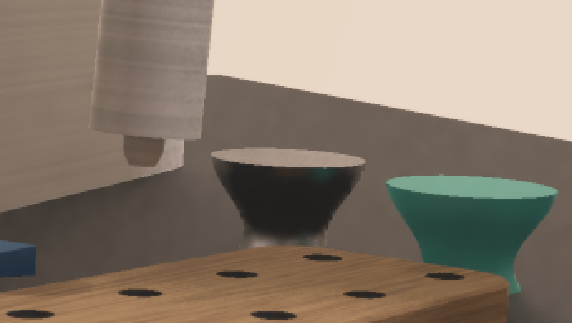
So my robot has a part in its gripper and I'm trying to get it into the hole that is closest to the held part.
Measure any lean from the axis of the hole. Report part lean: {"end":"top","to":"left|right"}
{"end":"top","to":"right"}

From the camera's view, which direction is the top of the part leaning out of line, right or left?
Right

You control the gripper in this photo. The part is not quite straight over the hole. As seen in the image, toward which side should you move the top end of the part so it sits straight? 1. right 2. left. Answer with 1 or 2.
2

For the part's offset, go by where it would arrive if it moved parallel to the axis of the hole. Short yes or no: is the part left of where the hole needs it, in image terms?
Yes

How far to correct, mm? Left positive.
-0.8 mm

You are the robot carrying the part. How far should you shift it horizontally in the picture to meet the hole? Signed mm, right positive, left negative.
+0.8 mm
